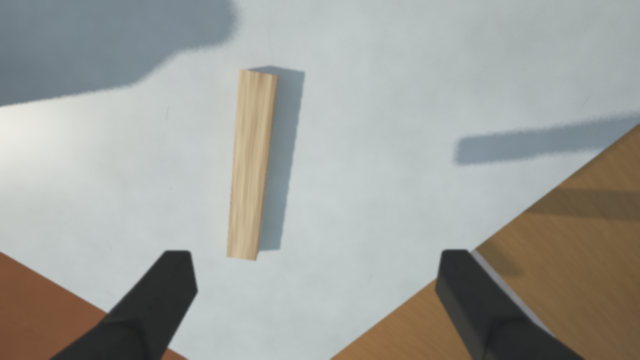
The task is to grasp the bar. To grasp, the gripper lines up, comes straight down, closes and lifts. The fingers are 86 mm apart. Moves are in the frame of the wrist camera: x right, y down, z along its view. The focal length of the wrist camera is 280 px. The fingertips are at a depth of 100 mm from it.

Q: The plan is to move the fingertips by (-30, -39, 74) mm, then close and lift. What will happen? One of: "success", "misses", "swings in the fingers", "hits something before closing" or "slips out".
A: misses

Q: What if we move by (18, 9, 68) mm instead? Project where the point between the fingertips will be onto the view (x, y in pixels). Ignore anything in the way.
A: (348, 249)

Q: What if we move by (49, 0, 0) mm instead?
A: (453, 271)

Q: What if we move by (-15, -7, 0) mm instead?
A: (274, 252)

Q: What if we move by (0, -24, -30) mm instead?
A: (315, 214)
